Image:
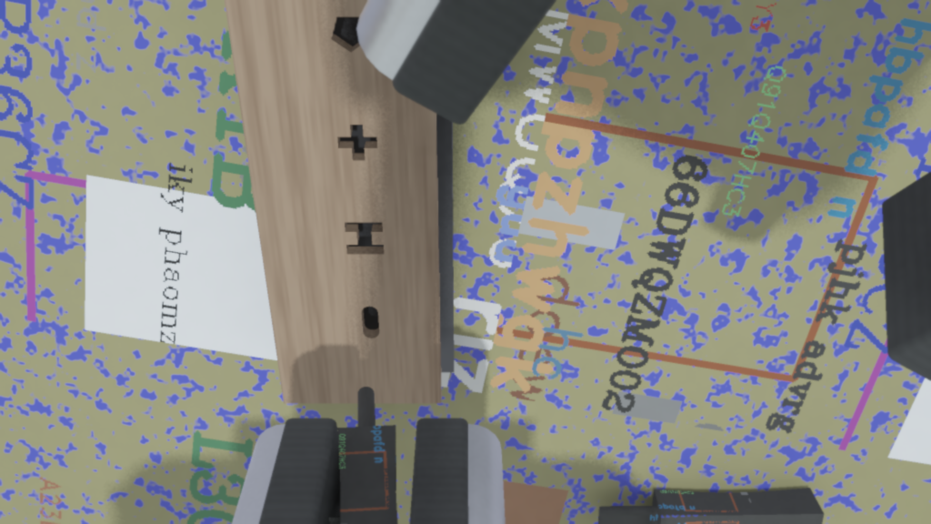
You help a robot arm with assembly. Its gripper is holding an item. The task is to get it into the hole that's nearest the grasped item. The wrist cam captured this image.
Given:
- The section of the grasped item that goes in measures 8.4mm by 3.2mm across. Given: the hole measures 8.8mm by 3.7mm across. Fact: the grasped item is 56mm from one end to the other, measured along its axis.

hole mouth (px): (370, 322)
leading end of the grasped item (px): (366, 403)
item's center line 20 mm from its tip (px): (367, 471)
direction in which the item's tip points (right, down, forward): [-0.11, -0.46, 0.88]
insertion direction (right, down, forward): [0.00, -0.55, 0.84]
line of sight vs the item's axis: 36 deg
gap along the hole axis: 26.2 mm
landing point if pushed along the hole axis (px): (377, 322)
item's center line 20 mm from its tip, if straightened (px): (355, 480)
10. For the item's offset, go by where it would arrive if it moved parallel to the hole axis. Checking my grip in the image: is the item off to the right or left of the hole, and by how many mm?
Right, 1.5 mm
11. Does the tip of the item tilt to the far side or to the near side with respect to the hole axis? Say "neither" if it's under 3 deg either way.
far side
